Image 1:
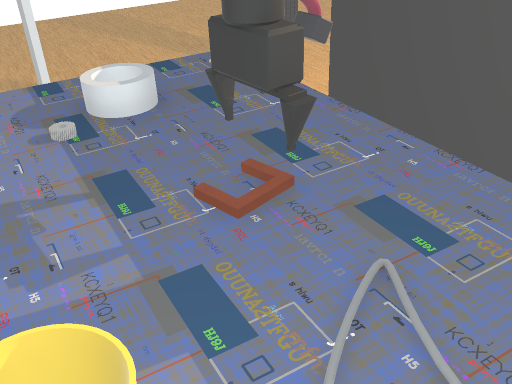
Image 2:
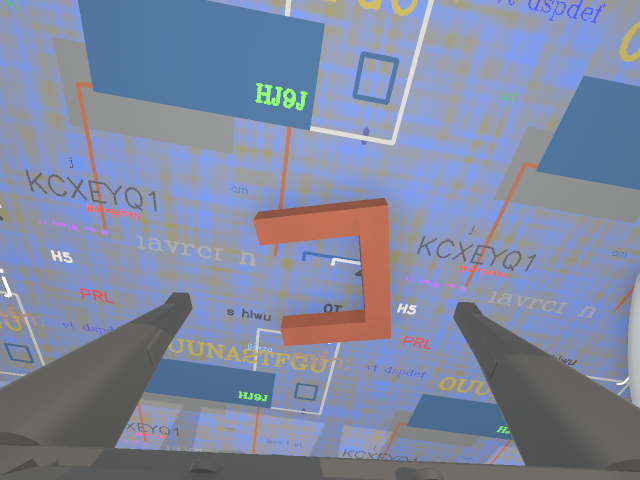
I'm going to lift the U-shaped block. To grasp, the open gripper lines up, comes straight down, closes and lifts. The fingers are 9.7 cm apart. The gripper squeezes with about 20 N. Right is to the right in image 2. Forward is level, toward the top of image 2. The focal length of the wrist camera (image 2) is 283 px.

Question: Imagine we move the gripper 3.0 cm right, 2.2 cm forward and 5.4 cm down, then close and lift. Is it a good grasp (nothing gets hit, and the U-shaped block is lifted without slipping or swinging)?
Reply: No
